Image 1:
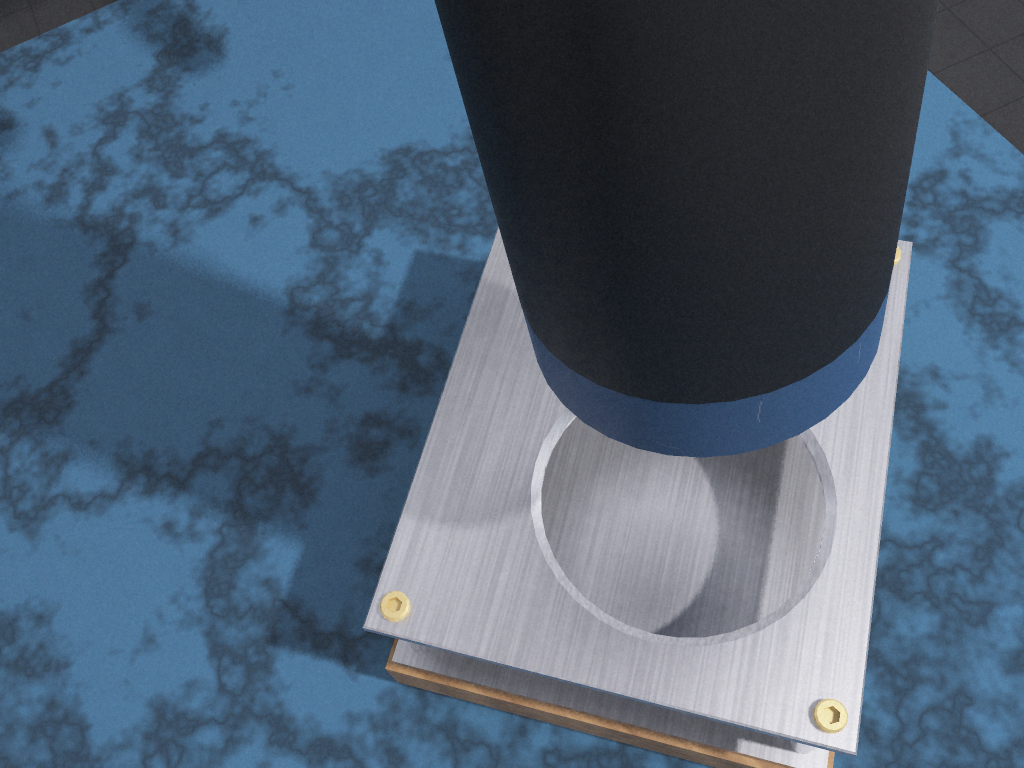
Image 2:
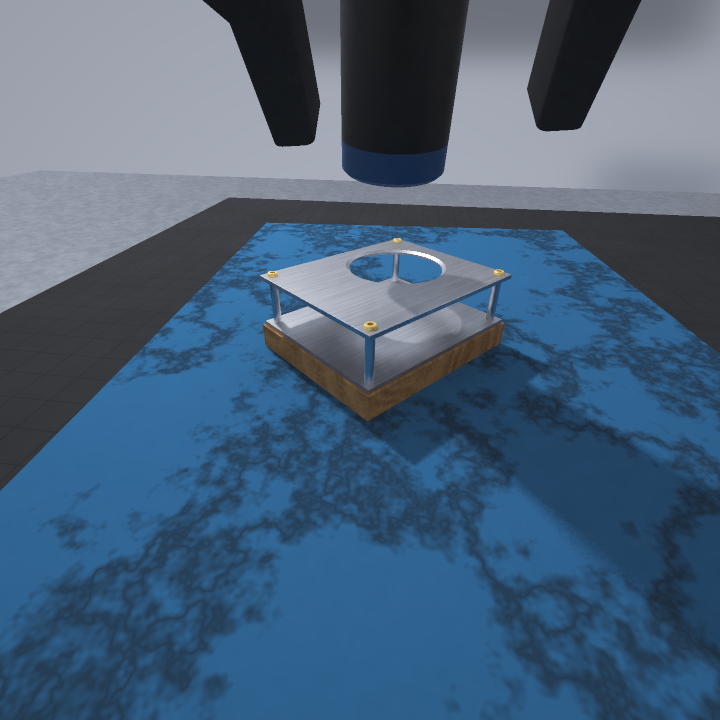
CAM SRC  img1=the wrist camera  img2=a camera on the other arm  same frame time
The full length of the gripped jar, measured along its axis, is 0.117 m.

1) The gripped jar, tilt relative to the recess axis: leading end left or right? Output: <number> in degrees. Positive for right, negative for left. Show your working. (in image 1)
Leading end at [701, 318]
50 mm back along its center line: [686, 61]
If it were straight, that would be at [733, 95]
The difference has a component of 52.8 px left
At about 8.4 px/mm, that's 52.8 / 8.4 = 6.3 mm
Its upper end leans asin(6.3 / 50) = 7° that way, so its leading end points right
=> 7

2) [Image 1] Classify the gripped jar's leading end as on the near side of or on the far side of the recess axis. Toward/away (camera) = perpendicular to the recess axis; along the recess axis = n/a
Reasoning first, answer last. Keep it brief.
Image 1: leading end at [701, 318], recess at [681, 494]
Image 2: leading end at [392, 170], recess at [395, 265]
Let g be the gap along the axis, d the offset away from image 1's camera, and s the offset to the right in image 1
s ≈ -1.1 mm
In image 1 it looks 28.7 mm out along the axis: 0.37 g + 0.93 d + 0.01 s = 28.7
In image 2 it looks 50.3 mm out along the axis: 0.94 g - 0.26 d + 0.22 s = 50.3
Solving: g = 56.1 mm, d = 8.5 mm
=> Far side

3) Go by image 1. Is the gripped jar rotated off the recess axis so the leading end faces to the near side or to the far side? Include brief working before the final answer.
If it were straight, the gripped jar would be seen about 32° from end-on
It's seen about 39° from end-on
Its upper end leans 39 - 32 = 7° to the far side, so its leading end points to the near side
=> Near side

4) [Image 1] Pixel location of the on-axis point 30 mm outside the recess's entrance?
[690, 433]

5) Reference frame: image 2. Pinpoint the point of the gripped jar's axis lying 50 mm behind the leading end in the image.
[400, 57]

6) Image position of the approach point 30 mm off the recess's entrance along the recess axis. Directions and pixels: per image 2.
[398, 216]

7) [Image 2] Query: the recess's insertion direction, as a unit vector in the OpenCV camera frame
[-0.01, 0.84, 0.54]

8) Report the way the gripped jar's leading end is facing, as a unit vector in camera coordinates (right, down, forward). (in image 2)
[-0.02, 0.74, 0.67]

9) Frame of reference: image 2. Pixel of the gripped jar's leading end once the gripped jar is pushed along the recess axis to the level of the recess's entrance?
[387, 268]

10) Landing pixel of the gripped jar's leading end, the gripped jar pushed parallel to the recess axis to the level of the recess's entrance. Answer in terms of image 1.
[681, 457]

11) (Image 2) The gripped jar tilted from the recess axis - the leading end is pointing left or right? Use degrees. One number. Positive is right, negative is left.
-1
